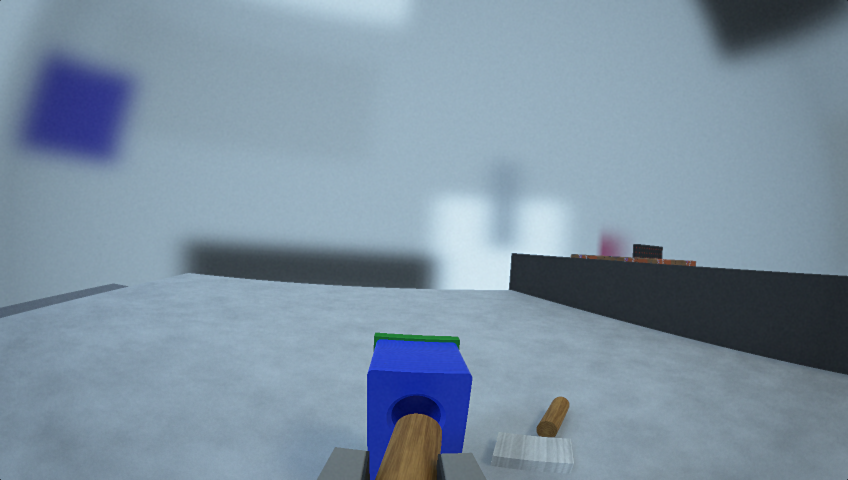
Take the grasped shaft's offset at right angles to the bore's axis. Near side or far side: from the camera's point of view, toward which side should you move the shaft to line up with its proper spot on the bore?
Far side
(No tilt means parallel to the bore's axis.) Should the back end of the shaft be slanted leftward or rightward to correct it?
It should be slanted rightward.
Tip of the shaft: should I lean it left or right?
Left.
